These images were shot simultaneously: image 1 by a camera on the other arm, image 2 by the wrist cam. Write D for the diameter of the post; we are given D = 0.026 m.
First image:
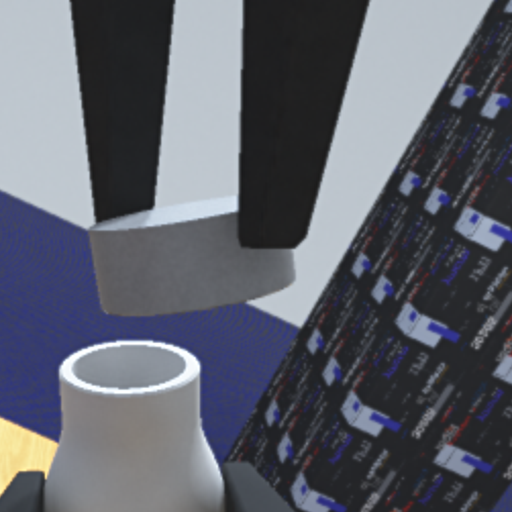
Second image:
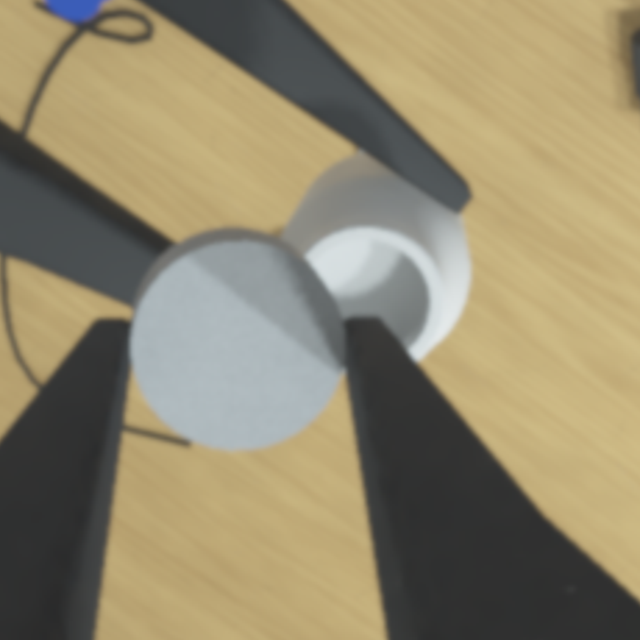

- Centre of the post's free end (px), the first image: (128, 365)
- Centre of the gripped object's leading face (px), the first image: (196, 293)
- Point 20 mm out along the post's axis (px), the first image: (124, 261)
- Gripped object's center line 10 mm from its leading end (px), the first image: (188, 232)
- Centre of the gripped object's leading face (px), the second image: (231, 326)
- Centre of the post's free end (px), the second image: (365, 302)
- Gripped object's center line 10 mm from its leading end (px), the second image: (236, 341)
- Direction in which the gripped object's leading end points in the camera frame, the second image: [0.01, -0.15, 0.99]
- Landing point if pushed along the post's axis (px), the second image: (246, 300)
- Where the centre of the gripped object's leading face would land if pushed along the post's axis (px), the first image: (197, 399)
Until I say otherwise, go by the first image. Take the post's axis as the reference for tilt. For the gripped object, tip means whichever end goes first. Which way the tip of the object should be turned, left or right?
It should be turned to the left.
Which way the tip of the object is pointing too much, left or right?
It points too much to the right.
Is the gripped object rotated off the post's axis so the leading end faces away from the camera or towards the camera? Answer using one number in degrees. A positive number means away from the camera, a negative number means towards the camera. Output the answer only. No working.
-9.4
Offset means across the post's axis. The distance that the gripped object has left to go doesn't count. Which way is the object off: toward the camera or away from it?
Toward the camera, 15.6 mm.
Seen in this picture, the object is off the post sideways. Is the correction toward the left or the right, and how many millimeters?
Toward the left, 11.9 mm
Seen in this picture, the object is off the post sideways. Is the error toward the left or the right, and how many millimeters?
Toward the right, 11.9 mm
